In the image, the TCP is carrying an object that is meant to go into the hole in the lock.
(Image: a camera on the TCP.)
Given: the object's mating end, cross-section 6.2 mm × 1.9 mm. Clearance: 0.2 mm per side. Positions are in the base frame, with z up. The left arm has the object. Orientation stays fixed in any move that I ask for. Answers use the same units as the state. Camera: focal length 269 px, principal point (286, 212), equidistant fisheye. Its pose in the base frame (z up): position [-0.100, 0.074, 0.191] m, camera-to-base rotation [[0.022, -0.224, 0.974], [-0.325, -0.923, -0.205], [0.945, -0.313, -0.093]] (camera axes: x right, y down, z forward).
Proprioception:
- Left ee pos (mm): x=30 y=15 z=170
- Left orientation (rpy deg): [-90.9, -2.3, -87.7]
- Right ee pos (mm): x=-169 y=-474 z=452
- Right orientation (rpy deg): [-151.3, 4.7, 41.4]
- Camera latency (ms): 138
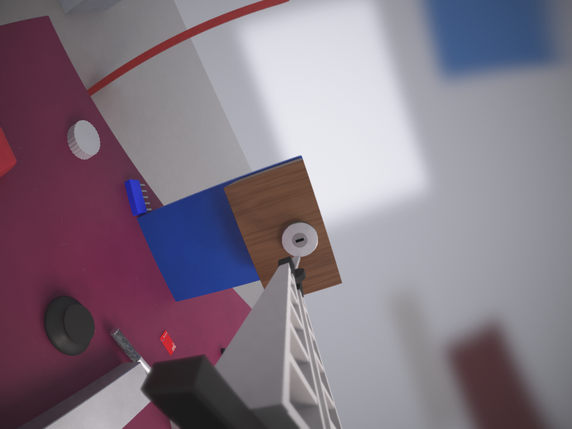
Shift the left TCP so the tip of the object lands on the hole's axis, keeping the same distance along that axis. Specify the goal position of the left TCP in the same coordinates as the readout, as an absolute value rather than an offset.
x=30 y=15 z=174

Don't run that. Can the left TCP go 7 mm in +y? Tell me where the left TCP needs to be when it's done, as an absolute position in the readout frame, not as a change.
x=30 y=22 z=170
